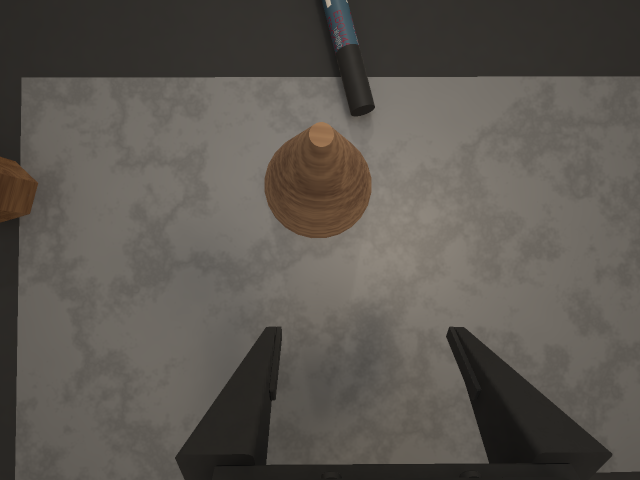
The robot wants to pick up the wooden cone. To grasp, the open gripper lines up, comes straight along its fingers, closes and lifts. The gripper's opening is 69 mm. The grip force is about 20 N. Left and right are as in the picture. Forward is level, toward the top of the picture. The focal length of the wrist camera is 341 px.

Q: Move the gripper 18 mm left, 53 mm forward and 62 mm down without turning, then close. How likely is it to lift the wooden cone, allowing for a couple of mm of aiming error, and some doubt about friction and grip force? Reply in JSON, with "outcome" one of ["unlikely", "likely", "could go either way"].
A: {"outcome": "unlikely"}

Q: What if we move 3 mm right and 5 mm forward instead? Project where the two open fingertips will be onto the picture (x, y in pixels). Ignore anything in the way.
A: (289, 319) and (453, 320)

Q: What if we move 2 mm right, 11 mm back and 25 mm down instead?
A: (291, 341) and (431, 341)

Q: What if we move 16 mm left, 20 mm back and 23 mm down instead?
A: (252, 361) and (395, 361)

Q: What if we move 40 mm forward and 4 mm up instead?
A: (281, 235) and (449, 236)

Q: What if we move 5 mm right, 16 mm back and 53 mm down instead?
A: (298, 337) and (419, 337)

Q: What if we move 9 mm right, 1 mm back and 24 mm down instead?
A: (305, 320) and (446, 320)

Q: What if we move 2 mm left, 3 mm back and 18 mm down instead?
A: (280, 329) and (427, 329)

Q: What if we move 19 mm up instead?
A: (277, 342) and (466, 342)
